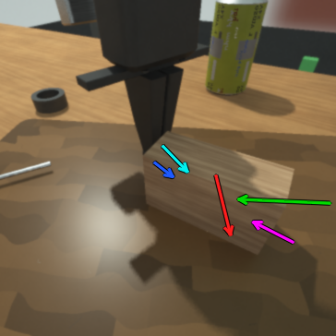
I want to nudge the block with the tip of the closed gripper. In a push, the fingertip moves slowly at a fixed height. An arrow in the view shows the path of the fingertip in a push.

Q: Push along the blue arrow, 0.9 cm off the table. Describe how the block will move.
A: It slides along with almost no turn.
